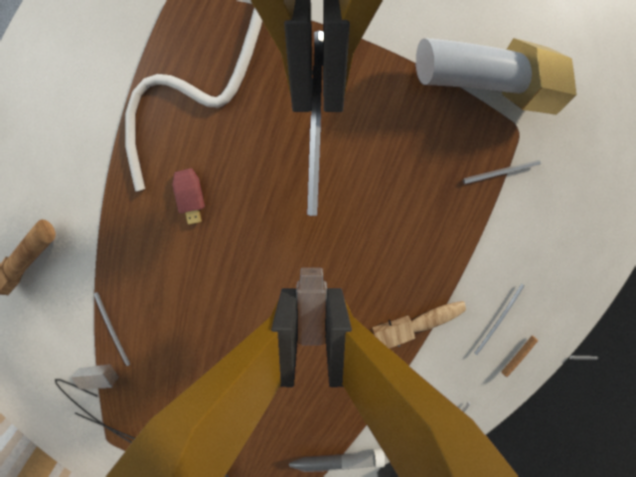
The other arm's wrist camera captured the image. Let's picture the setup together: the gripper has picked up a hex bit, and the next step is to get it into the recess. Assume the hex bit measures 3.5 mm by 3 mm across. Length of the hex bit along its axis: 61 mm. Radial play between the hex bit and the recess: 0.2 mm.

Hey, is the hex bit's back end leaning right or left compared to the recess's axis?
right

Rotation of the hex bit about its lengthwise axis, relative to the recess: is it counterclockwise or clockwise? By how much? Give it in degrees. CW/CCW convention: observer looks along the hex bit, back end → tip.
Can't tell exactly from this view: somewhere between 19 degrees clockwise and 25 degrees counterclockwise. A closer look or another angle would help.

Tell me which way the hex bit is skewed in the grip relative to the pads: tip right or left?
left

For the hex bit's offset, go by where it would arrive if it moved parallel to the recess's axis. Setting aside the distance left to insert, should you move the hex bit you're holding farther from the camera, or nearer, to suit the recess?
Farther

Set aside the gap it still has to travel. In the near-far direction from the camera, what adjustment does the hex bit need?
Move it farther from the camera.
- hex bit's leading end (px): (312, 214)
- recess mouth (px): (311, 271)
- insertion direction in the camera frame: [0.00, 0.97, 0.25]
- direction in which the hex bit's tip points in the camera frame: [-0.04, 0.97, 0.25]
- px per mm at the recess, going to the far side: 1.0

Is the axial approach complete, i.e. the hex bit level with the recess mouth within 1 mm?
no
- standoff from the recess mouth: 21 mm
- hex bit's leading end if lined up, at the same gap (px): (311, 213)
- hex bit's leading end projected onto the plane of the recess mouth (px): (312, 274)
